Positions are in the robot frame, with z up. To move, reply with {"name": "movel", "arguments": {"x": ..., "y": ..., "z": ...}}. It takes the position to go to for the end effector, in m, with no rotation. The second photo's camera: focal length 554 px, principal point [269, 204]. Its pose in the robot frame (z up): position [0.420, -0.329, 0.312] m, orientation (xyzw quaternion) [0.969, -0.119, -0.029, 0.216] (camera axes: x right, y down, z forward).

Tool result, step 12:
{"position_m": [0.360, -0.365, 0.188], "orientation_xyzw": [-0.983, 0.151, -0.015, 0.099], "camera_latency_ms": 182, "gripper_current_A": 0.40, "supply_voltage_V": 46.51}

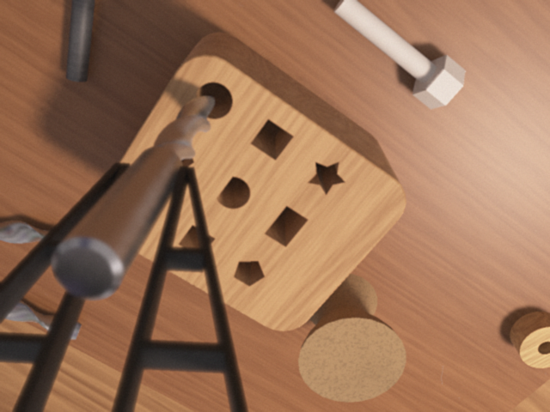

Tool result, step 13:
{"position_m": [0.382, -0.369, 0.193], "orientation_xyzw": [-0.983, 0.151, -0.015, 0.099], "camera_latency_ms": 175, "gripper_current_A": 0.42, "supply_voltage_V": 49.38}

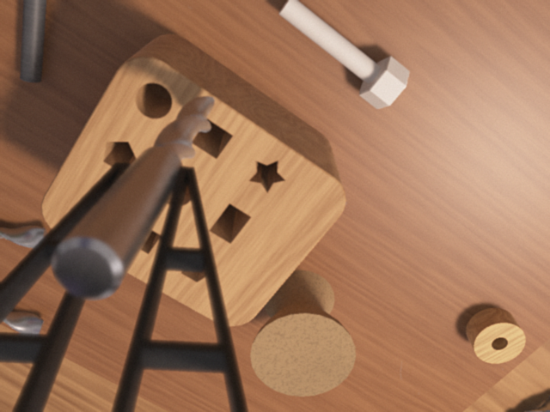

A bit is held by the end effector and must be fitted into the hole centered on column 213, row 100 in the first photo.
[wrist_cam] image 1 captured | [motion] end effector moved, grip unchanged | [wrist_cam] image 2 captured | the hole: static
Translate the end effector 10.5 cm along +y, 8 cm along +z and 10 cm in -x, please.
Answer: {"name": "movel", "arguments": {"x": 0.282, "y": -0.264, "z": 0.273}}

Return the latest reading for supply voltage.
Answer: 49.38 V
